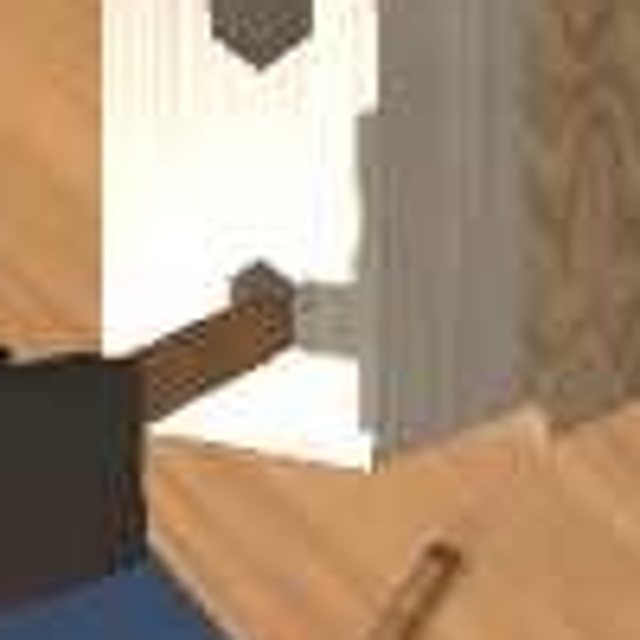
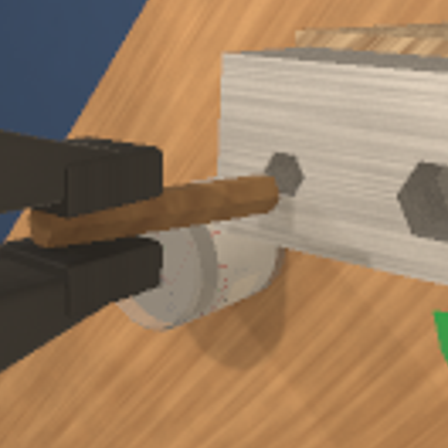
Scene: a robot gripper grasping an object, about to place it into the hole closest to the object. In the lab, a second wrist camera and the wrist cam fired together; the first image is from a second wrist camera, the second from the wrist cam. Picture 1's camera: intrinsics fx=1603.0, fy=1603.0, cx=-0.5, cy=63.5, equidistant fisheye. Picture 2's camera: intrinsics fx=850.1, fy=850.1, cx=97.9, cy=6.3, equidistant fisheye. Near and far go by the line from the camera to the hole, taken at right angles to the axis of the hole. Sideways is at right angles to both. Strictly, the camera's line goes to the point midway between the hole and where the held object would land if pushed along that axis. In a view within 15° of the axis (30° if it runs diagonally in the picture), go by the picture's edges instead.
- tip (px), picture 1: (268, 324)
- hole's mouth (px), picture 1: (260, 302)
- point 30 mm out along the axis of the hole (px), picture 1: (88, 336)
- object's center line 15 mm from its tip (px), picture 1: (184, 366)
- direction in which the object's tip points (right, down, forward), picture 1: [0.72, -0.19, 0.67]
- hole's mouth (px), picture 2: (283, 174)
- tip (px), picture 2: (266, 193)
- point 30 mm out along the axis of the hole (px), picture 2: (194, 199)
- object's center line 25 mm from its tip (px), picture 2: (175, 206)
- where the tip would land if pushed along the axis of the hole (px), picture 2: (275, 190)
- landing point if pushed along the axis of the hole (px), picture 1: (286, 320)
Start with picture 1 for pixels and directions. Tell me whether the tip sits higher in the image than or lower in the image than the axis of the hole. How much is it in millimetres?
lower, 2.7 mm
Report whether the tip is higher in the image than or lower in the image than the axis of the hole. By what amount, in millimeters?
lower, 2.7 mm
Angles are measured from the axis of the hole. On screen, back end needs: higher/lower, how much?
Higher, 10°
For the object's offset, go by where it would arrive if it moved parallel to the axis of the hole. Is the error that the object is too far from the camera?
No
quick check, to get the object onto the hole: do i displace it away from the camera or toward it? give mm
away from the camera, 3.1 mm
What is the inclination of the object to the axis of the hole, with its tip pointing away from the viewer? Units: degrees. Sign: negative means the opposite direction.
-4
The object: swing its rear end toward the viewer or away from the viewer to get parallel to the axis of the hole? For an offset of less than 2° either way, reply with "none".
toward
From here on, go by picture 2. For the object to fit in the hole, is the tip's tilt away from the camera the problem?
No
